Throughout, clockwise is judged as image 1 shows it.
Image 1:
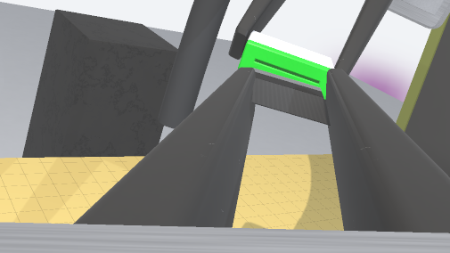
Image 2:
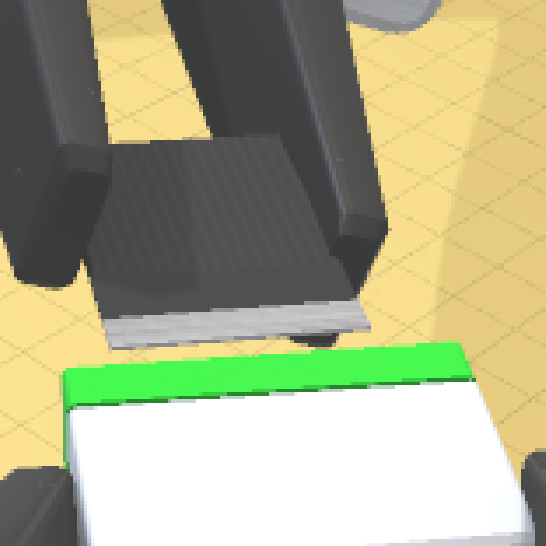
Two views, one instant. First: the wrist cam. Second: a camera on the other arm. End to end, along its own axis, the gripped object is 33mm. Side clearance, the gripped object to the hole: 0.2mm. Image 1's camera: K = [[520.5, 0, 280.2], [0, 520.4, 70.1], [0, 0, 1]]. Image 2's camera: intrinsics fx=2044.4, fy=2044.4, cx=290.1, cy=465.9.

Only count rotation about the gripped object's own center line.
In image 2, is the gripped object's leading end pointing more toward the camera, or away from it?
Toward
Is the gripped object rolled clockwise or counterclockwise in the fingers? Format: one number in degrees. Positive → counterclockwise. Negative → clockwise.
-17
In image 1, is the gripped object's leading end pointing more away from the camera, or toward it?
Away
